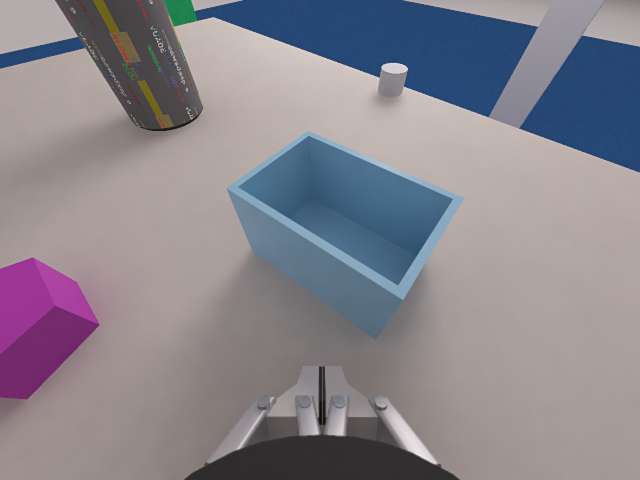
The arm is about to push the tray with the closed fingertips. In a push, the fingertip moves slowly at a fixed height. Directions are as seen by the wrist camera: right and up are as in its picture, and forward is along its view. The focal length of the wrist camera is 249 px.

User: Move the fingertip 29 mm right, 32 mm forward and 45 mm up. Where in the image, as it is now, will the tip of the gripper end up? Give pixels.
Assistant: (371, 268)

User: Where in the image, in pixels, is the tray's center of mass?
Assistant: (339, 233)

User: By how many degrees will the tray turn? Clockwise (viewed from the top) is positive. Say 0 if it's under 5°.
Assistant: -28
